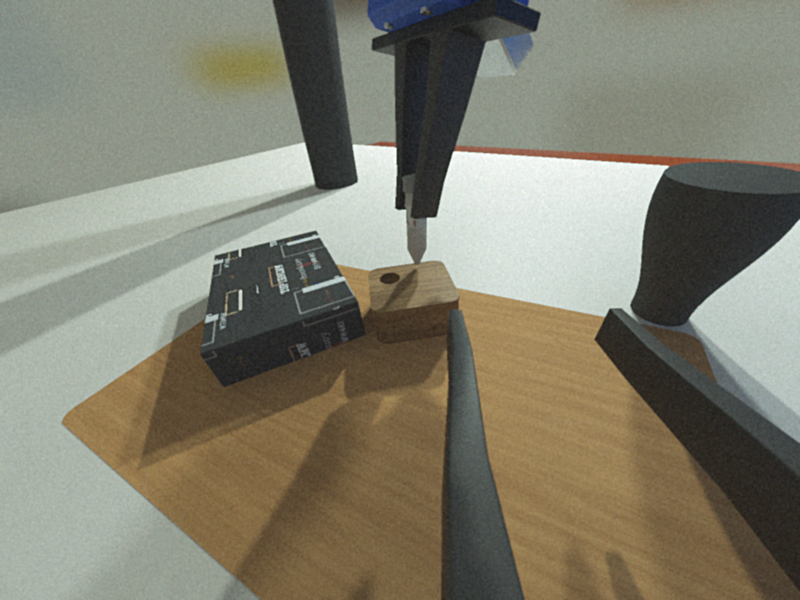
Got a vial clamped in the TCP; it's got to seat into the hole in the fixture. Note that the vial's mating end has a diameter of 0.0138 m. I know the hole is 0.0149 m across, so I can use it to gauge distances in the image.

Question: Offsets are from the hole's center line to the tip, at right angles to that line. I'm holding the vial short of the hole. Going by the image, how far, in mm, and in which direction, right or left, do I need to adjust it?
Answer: 20.5 mm, left
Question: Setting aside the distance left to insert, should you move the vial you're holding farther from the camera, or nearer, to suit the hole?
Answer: Nearer
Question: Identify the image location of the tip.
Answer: [417, 264]
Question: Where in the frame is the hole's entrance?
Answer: [389, 278]
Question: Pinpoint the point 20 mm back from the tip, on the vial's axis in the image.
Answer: [416, 238]
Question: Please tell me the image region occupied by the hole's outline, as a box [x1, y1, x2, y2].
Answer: [379, 272, 400, 284]
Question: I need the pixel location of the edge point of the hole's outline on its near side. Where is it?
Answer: [389, 284]
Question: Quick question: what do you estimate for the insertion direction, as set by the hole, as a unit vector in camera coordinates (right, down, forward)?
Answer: [0.09, 0.80, 0.60]
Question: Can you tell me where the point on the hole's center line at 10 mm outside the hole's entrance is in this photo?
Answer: [388, 265]
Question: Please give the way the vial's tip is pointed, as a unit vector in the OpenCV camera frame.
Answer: [0.04, 0.83, 0.56]
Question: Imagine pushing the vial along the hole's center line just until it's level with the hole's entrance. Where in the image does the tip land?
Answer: [417, 267]
